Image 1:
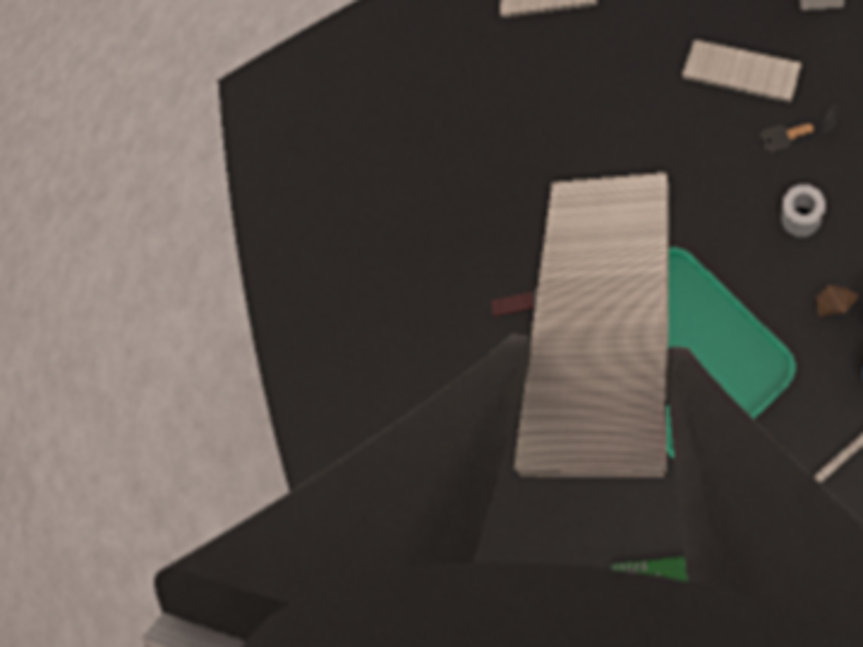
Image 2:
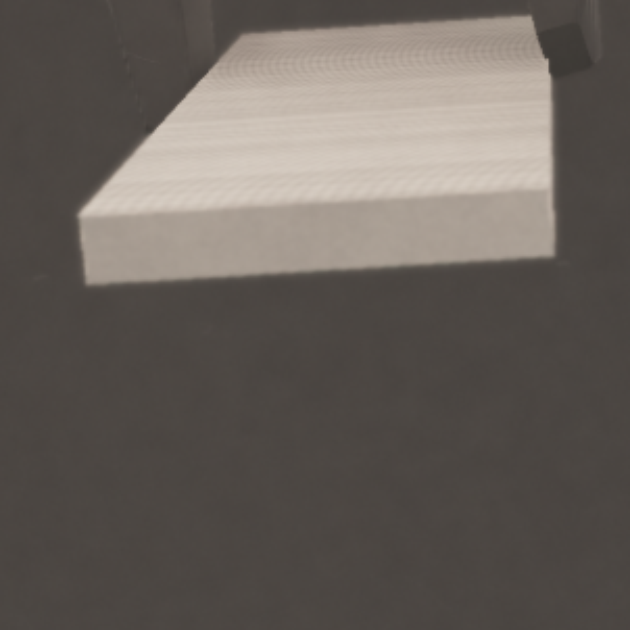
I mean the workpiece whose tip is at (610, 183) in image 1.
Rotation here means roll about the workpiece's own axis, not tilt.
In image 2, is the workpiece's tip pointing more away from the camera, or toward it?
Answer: Toward

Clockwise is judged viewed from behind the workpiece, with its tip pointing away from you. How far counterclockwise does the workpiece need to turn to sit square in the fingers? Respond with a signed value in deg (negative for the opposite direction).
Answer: -13
